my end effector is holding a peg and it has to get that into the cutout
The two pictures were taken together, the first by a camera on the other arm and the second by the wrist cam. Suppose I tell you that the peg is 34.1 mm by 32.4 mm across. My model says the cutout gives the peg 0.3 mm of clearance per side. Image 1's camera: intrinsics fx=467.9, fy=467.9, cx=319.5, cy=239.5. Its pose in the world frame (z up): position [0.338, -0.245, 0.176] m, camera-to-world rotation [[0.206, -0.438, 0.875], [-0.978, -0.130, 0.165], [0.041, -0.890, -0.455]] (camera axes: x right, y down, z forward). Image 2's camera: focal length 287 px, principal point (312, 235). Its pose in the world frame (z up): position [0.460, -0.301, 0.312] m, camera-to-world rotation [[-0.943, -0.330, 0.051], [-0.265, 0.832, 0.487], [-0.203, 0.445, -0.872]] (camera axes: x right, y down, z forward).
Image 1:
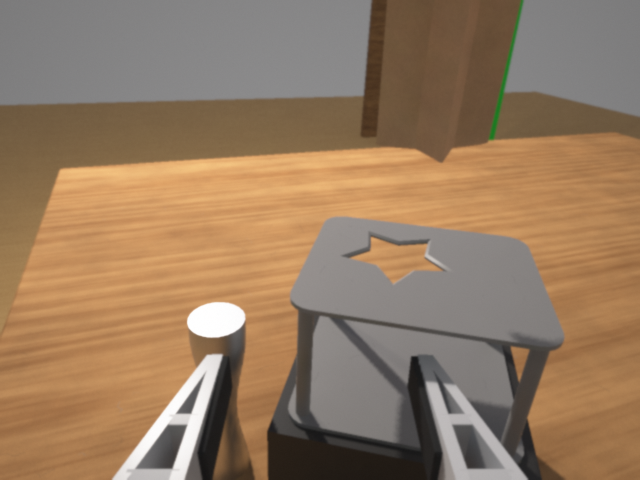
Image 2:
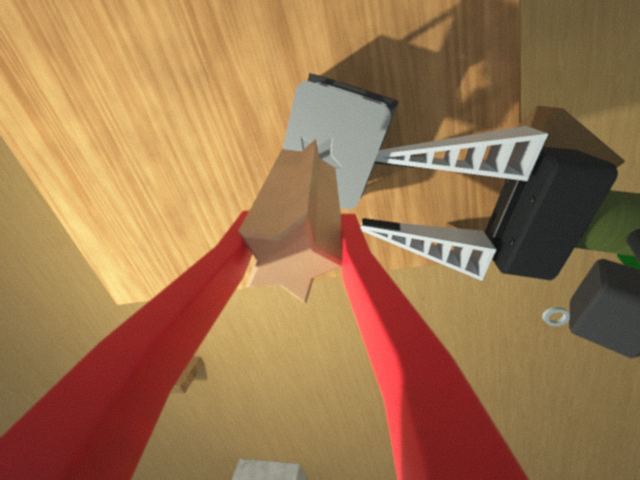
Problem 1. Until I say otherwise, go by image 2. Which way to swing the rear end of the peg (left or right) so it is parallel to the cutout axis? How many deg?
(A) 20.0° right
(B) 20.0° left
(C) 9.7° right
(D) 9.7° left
D
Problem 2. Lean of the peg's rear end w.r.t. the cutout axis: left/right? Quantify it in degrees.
right, 9.7°
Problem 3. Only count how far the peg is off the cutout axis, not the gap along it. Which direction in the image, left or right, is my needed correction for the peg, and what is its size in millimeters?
Left, 1 mm
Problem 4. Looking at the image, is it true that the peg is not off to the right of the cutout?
No
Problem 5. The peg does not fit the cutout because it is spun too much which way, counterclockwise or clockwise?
counterclockwise
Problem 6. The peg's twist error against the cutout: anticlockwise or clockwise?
The twist error is anticlockwise.
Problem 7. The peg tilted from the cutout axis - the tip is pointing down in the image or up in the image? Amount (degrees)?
up, 3.0°
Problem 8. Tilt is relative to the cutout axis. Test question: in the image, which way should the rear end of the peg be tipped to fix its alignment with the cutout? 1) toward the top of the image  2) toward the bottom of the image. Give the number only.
1
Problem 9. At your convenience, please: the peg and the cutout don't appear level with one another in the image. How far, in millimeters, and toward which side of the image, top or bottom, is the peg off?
Toward the top, 5 mm
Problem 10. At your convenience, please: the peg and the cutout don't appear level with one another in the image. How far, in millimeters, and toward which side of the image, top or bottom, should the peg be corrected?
Toward the bottom, 5 mm
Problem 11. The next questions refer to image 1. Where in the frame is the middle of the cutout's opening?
(397, 254)
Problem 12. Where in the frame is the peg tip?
(427, 138)
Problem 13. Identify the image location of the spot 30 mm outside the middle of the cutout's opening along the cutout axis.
(407, 174)
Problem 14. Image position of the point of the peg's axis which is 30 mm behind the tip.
(442, 37)
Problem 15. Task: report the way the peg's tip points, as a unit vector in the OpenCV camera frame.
[0.00, 0.80, 0.60]
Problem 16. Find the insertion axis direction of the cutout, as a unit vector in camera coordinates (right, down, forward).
[-0.04, 0.89, 0.45]
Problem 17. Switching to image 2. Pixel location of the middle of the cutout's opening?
(317, 159)
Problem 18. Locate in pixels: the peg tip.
(306, 166)
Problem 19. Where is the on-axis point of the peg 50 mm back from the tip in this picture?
(300, 197)
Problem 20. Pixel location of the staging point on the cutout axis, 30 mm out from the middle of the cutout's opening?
(308, 168)
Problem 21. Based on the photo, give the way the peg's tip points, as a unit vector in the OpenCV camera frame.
[0.04, -0.50, 0.86]
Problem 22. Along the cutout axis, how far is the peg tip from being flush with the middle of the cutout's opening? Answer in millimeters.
42 mm
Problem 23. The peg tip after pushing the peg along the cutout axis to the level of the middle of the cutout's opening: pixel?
(318, 153)
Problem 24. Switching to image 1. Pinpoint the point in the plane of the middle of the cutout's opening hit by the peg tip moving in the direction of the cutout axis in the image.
(410, 256)
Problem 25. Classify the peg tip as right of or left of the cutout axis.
right
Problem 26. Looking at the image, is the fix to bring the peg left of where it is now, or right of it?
The fix is to bring it left.
